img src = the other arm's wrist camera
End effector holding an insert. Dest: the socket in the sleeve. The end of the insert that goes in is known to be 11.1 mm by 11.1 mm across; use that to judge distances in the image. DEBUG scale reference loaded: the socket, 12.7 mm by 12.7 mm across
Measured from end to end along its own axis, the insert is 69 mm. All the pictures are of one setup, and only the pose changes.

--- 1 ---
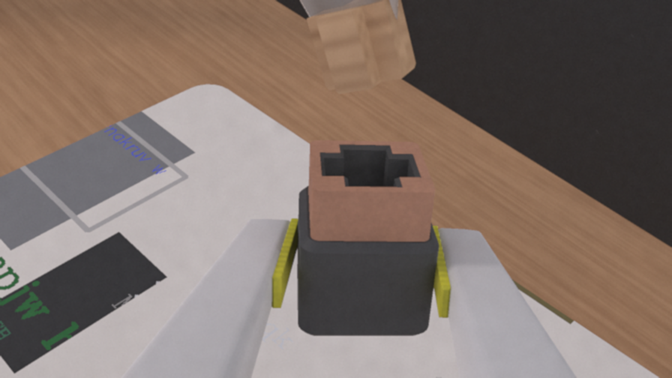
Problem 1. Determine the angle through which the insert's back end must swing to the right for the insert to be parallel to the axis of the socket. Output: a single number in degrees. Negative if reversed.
18
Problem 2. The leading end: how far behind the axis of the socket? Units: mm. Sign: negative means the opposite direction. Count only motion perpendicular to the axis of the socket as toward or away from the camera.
-2
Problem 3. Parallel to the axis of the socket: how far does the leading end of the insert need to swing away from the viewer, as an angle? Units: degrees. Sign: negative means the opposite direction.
6

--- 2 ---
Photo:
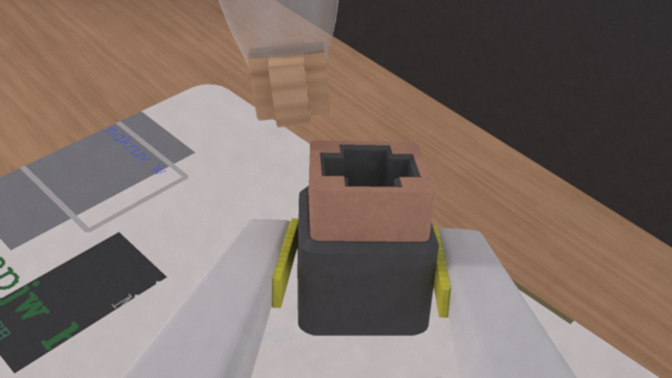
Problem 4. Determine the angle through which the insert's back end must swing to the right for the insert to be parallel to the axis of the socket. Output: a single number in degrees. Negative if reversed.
7
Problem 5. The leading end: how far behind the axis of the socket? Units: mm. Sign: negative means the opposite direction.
10
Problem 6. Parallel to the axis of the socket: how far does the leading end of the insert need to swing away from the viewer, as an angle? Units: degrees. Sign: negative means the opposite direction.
-4

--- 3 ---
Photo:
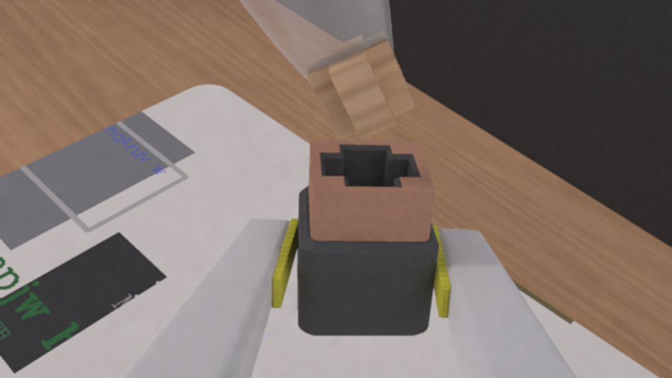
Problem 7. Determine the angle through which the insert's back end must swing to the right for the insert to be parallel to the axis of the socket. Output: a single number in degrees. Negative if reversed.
27
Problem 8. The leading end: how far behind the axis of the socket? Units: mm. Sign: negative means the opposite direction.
-2

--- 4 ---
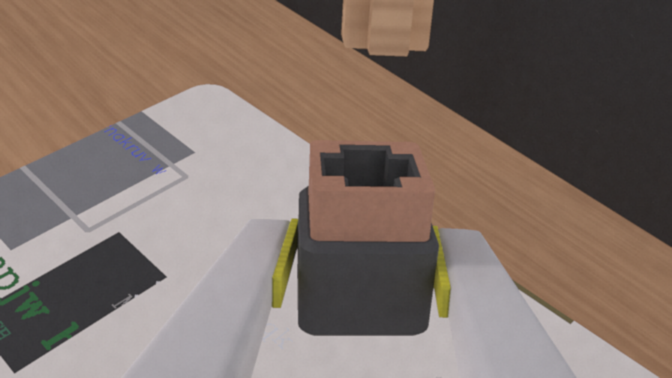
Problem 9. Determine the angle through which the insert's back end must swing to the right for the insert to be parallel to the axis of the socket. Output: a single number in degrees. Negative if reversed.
0
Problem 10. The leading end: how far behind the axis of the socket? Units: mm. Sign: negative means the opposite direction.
2
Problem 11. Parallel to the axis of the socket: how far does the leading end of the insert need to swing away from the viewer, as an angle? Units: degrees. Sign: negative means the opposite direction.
1

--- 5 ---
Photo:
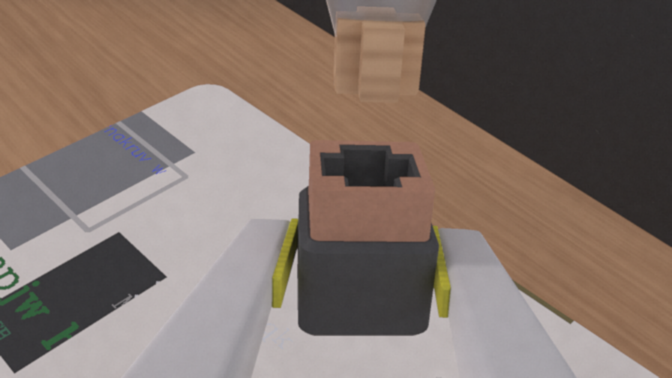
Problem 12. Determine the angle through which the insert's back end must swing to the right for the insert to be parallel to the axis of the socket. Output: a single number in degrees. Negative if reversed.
0
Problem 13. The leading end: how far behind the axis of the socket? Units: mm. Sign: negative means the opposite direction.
0
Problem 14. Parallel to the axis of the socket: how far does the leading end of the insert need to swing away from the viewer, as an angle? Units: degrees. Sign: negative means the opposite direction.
0

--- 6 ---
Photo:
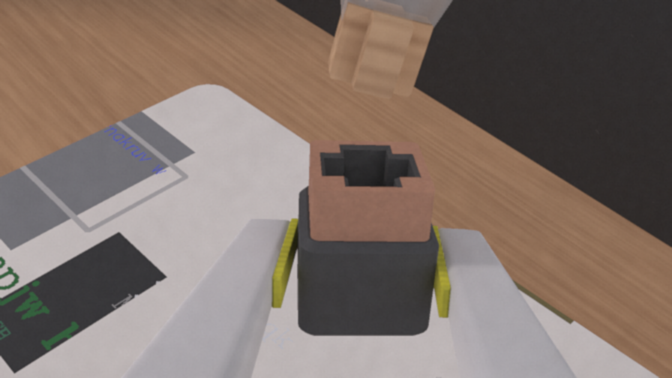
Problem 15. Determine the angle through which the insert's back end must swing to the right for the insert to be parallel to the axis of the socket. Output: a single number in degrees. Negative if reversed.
-13
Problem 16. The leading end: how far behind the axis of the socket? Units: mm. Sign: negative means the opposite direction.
-1
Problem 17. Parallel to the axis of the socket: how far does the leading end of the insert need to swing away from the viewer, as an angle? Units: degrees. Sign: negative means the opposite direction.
2
